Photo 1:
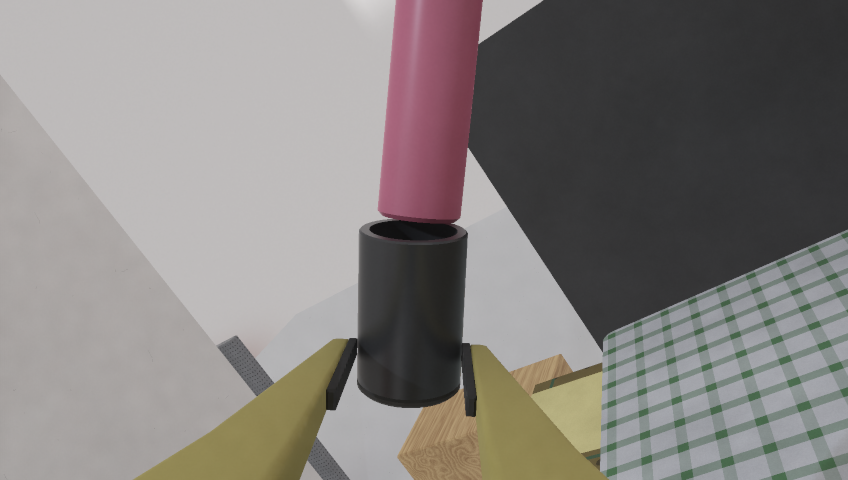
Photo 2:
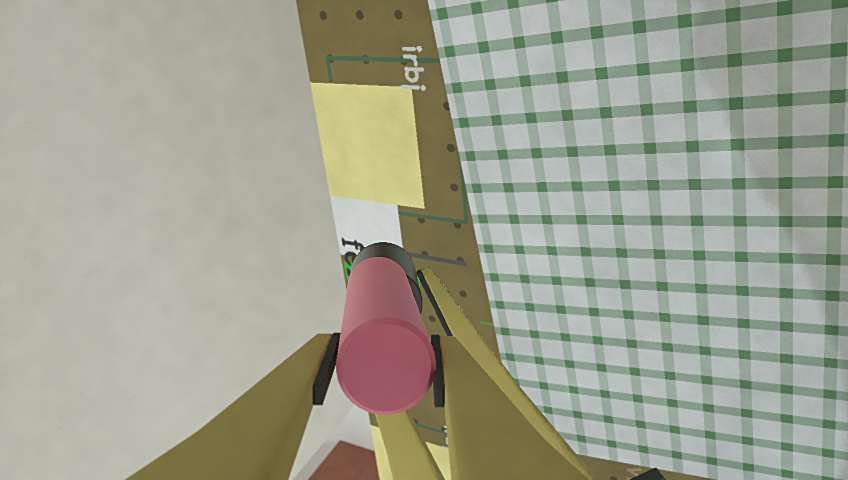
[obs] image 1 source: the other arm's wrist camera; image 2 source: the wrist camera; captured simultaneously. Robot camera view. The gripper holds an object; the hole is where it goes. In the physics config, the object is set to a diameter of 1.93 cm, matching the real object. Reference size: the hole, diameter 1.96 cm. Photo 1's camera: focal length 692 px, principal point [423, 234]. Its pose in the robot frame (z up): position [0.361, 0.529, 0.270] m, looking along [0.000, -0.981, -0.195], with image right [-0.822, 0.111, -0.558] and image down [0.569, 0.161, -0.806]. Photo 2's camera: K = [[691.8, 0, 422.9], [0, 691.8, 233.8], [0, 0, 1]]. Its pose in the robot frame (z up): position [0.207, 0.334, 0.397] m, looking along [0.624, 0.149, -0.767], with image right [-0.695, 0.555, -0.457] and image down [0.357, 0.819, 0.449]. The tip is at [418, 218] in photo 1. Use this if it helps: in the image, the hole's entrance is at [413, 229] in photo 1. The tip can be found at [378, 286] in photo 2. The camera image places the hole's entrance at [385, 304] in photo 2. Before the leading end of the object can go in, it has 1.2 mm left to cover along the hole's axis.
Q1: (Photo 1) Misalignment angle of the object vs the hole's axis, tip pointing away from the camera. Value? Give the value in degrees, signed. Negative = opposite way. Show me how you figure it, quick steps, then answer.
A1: If it were straight, the object would be seen about 78° from end-on
It's seen about 84° from end-on
Its back end leans 84 - 78 = 6° farther from the camera, so its tip points closer to the camera
Answer: -6
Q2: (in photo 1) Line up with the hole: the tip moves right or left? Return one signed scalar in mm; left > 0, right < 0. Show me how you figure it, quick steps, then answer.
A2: Tip at [418, 218], hole at [413, 229]
Gap along the axis ≈ 1.2 mm
Pushed straight in, it lands at [418, 222]
Its miss has a component of 4.7 px right
Scale that way ≈ 4.42 px/mm
Offset = 4.7 / 4.42 = 1.1 mm
Answer: 1.1
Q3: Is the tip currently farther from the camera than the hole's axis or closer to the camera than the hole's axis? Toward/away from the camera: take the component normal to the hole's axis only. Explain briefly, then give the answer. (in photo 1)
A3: Photo 1: tip at [418, 218], hole at [413, 229]
Photo 2: tip at [378, 286], hole at [385, 304]
Let g be the gap along the axis, d the offset away from photo 1's camera, and s the offset to the right in photo 1
s ≈ 1.1 mm
In photo 1 it looks 2.7 mm out along the axis: 0.97 g + 0.23 d = 2.7
In photo 2 it looks -6.0 mm out along the axis: 0.32 g - 0.86 d - 0.39 s = -6.0
Solving: g = 1.1 mm, d = 6.9 mm
Answer: Farther
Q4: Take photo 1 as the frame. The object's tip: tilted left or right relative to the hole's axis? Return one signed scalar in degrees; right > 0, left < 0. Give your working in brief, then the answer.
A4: Tip at [418, 218]
30 mm back along its center line: [431, 86]
If it were straight, that would be at [423, 85]
The difference has a component of 8.2 px right
At about 4.48 px/mm, that's 8.2 / 4.48 = 1.8 mm
Its back end leans asin(1.8 / 30) = 3° that way, so its tip points left
Answer: -3
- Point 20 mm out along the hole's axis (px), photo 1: [416, 139]
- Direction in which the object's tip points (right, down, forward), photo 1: [-0.09, 0.99, 0.13]
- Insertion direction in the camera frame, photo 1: [-0.03, 0.97, 0.23]
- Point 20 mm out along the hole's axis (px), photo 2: [386, 326]
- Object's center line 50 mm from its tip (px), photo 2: [381, 322]
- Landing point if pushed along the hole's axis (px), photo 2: [378, 285]
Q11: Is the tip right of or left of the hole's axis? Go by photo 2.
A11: Left
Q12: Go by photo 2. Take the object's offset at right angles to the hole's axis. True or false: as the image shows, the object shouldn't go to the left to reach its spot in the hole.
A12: True
